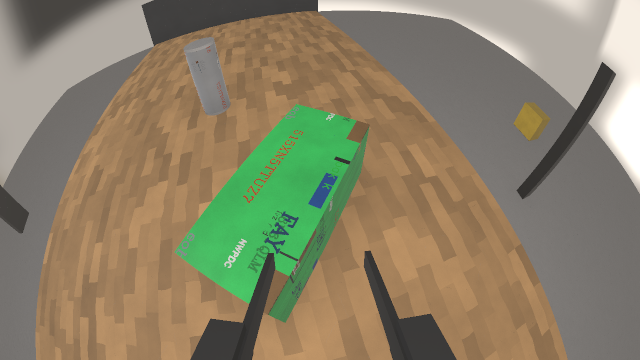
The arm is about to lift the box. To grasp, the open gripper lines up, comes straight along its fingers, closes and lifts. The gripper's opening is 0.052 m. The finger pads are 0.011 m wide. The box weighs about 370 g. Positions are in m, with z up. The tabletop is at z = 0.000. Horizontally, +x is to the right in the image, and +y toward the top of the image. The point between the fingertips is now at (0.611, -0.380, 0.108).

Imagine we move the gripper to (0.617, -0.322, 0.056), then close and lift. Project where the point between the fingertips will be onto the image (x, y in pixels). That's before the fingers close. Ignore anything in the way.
(327, 216)

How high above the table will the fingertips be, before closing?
0.056 m

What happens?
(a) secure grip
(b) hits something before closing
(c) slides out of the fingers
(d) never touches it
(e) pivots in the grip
b

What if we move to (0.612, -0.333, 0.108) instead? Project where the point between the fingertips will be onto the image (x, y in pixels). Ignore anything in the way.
(321, 192)

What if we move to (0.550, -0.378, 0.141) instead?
(197, 228)

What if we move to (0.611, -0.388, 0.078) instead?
(319, 285)

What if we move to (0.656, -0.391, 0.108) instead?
(397, 274)
